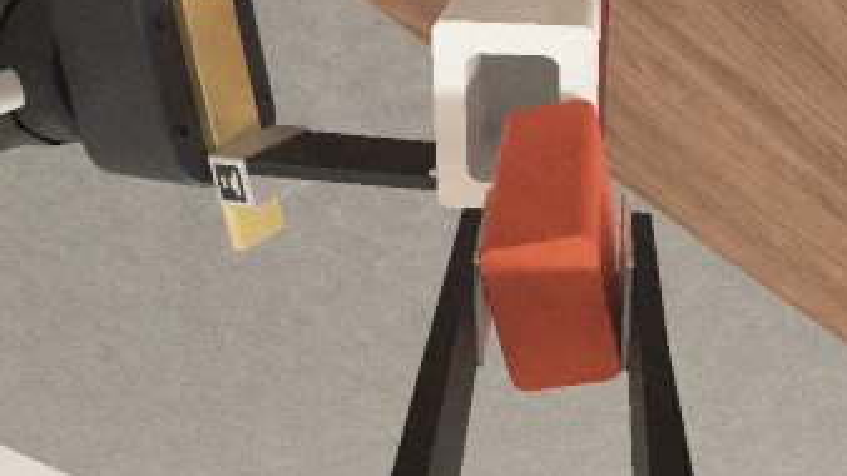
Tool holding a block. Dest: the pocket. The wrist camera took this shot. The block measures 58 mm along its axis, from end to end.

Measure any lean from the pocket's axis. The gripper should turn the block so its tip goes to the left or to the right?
So the tip goes to the right.
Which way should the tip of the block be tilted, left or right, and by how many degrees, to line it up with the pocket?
Right, 3 degrees
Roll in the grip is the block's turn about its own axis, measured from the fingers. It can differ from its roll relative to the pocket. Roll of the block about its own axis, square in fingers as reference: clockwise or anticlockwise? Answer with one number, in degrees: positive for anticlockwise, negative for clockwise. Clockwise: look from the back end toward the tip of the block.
12
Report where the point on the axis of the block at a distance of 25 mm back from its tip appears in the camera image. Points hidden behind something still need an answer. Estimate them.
[557, 222]
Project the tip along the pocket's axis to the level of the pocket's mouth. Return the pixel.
[563, 158]
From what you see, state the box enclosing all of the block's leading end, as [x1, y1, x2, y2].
[502, 96, 618, 232]
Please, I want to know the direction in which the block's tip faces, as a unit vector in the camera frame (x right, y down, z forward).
[0.01, -0.34, 0.94]
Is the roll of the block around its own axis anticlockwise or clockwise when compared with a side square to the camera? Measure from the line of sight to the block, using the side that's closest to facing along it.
anticlockwise
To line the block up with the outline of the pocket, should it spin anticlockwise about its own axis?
no
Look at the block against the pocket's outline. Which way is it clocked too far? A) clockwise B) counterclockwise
B
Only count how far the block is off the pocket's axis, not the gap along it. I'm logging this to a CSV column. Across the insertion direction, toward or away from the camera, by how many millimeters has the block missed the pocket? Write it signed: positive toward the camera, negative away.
-5.8
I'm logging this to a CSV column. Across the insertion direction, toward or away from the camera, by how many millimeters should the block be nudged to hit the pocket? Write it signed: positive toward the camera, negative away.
5.8
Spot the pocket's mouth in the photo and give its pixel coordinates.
[512, 121]
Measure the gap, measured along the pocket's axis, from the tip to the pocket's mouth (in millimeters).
4.1 mm
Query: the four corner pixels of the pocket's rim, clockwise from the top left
[464, 52], [560, 56], [558, 186], [467, 181]
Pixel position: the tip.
[561, 166]
